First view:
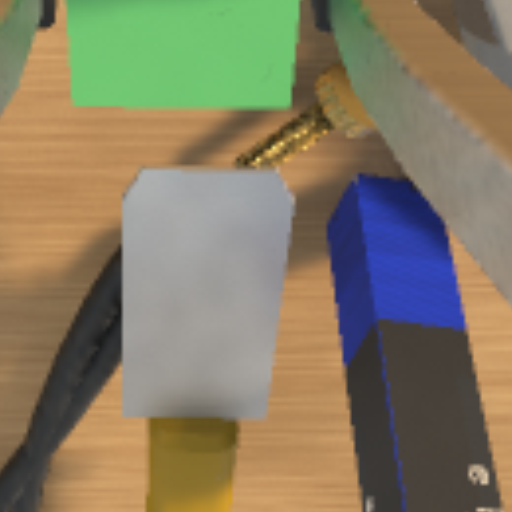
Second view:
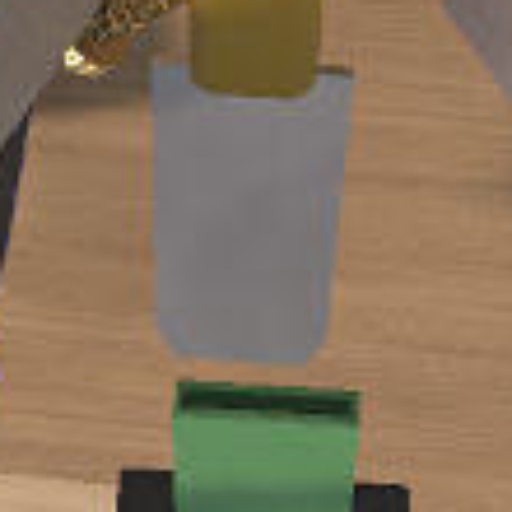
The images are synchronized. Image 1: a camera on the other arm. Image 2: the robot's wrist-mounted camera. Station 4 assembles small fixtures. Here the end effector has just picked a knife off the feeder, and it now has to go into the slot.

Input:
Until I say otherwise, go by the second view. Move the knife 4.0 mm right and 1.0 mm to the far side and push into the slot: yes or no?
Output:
Yes. It's already straight, so go ahead.
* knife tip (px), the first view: (209, 168)
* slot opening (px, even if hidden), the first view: (180, 91)
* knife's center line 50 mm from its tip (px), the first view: (198, 344)
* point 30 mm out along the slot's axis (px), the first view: (179, 216)
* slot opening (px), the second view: (266, 402)
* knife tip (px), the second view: (240, 358)
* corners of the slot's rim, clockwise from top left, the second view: (183, 387), (351, 398), (351, 416), (181, 406)
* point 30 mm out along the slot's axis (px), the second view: (270, 306)
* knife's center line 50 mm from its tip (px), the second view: (248, 174)
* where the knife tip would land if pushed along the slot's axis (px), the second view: (239, 408)
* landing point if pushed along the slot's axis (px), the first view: (212, 99)
